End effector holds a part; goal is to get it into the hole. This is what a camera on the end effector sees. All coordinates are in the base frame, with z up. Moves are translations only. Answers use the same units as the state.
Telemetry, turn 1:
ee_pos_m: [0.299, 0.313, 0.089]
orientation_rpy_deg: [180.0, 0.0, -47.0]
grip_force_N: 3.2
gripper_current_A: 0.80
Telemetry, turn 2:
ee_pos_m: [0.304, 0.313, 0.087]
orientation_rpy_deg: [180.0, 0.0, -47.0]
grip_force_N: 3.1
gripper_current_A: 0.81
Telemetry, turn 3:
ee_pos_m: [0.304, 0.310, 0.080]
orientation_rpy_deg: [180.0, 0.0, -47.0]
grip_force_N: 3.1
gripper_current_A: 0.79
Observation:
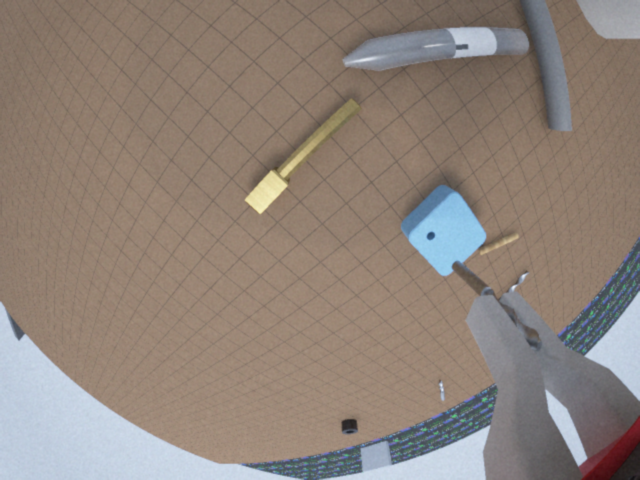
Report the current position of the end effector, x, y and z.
[0.304, 0.310, 0.080]

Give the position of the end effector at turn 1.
[0.299, 0.313, 0.089]

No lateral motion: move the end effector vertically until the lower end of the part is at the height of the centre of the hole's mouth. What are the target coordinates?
[0.304, 0.310, 0.050]
